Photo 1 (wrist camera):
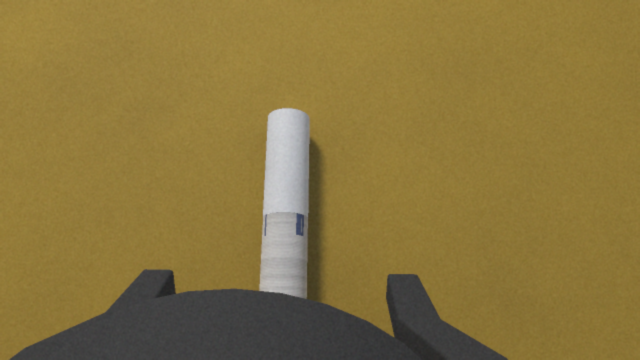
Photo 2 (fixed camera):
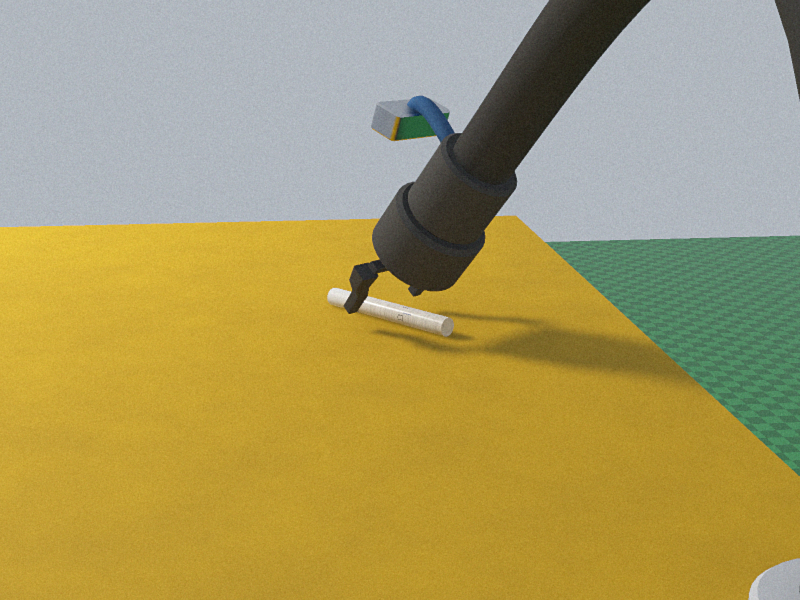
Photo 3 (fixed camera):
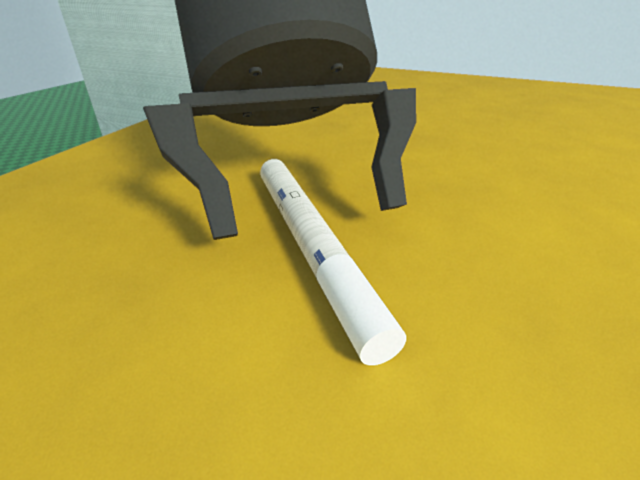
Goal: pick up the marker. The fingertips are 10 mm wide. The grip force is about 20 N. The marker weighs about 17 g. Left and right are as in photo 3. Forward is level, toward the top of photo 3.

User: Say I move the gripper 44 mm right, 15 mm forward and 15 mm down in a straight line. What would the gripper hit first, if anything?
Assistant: The marker
